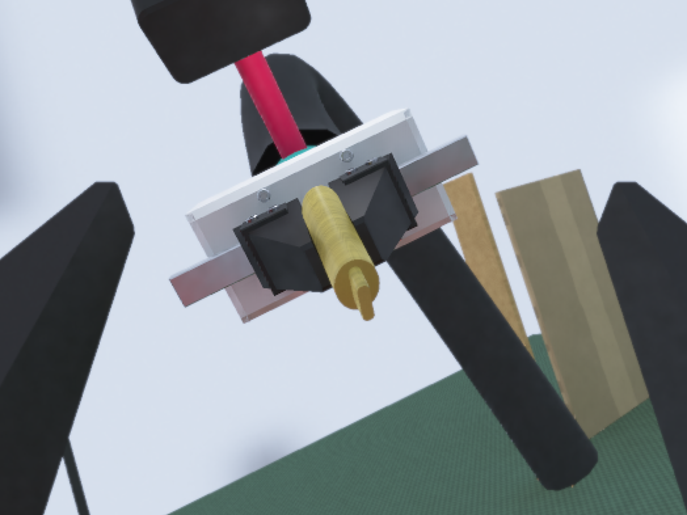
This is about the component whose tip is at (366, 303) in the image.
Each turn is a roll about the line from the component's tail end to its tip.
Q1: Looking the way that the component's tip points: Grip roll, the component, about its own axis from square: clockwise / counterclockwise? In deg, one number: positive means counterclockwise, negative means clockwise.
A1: +11
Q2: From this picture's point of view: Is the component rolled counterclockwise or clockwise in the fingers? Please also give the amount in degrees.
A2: Clockwise, 11°
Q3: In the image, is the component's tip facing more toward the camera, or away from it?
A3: Toward
